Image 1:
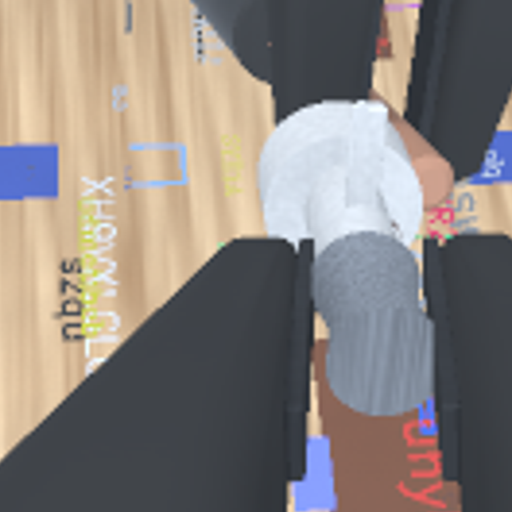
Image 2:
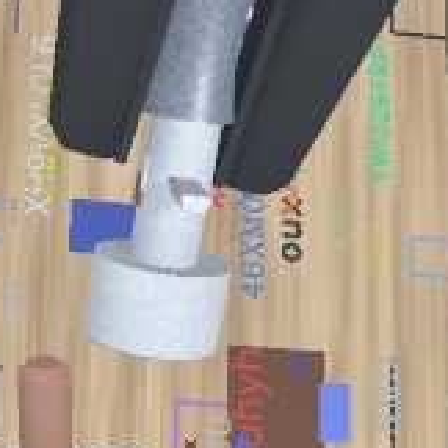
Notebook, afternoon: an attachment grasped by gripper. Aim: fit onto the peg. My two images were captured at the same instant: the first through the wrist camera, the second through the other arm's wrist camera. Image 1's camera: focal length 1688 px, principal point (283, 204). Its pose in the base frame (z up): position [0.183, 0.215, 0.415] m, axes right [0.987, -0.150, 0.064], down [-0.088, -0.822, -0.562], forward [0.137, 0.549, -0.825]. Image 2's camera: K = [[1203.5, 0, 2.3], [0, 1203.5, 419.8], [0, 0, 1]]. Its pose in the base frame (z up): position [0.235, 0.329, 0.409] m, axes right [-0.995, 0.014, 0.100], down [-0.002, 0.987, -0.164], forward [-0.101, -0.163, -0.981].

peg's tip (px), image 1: (429, 187)
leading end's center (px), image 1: (332, 171)
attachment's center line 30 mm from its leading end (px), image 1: (377, 327)
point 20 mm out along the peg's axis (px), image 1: (506, 270)
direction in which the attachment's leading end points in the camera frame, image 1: [-0.08, -0.41, 0.91]
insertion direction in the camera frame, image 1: [-0.24, -0.36, 0.90]
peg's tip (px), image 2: (43, 362)
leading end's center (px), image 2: (148, 339)
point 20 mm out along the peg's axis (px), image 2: (38, 174)
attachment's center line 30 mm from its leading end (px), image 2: (201, 32)
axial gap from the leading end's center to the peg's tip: 0.34 cm
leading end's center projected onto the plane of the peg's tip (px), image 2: (148, 369)
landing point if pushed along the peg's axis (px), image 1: (322, 158)
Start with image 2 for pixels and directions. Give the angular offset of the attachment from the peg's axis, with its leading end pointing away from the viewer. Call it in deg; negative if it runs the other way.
-4
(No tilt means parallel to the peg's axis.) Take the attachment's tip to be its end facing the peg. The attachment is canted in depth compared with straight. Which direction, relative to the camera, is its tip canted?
Toward the camera
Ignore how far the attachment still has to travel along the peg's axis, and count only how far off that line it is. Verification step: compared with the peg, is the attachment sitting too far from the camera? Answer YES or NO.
NO
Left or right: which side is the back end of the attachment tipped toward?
Right
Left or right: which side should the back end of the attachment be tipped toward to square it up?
Left
